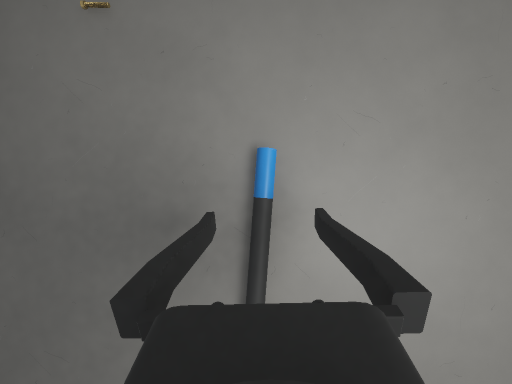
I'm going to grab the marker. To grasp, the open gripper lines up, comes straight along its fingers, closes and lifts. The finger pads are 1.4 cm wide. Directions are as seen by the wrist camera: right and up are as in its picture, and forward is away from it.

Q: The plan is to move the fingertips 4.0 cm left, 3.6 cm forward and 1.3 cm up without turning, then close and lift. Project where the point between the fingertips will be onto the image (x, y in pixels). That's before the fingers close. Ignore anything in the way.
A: [213, 199]

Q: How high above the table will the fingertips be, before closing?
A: 1.1 cm

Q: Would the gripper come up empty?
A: Yes.

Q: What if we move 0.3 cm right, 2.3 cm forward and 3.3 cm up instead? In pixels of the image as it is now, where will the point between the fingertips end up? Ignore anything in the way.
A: [267, 172]

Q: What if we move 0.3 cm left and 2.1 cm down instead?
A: [260, 250]

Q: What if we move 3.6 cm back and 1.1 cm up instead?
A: [267, 206]

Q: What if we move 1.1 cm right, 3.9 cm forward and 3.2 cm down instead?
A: [276, 252]
